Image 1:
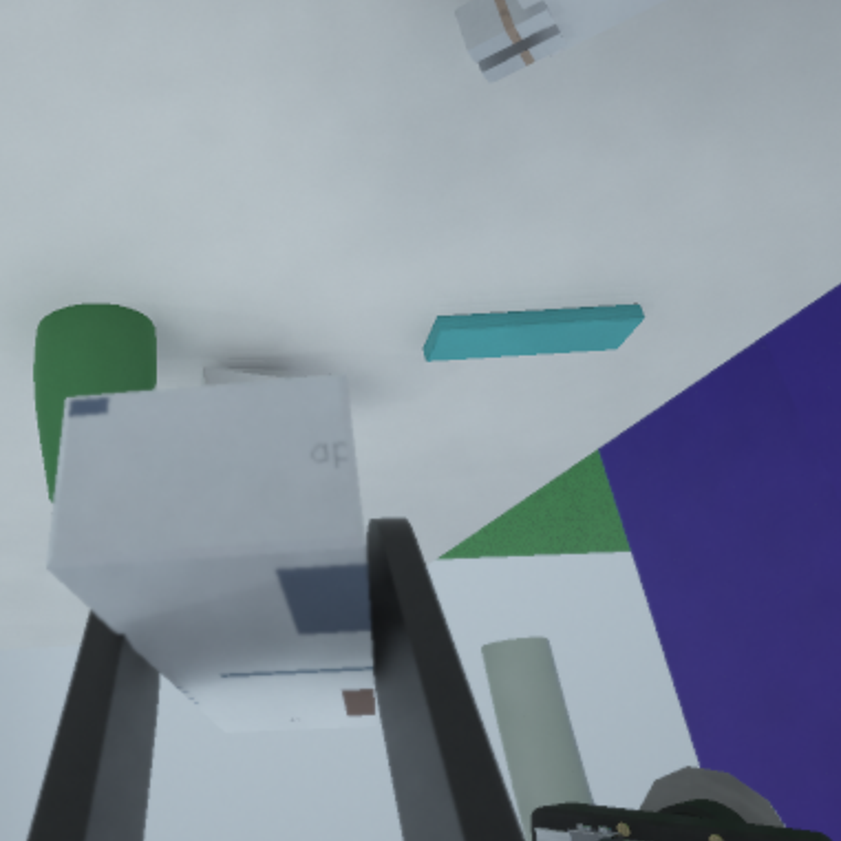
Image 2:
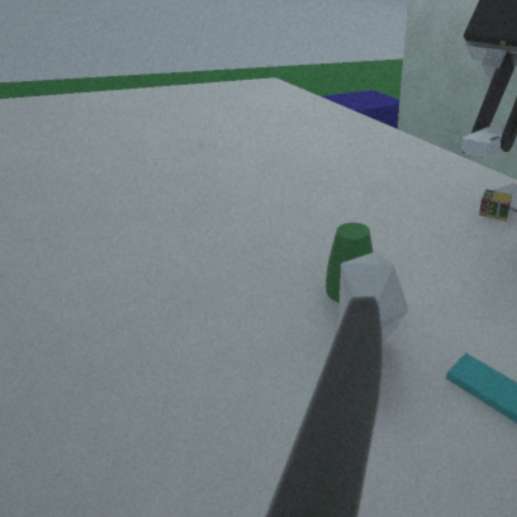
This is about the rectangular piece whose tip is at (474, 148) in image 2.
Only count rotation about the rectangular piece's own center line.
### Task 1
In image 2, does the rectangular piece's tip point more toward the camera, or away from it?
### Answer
Toward
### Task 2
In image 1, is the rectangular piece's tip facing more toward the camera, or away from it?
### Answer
Away
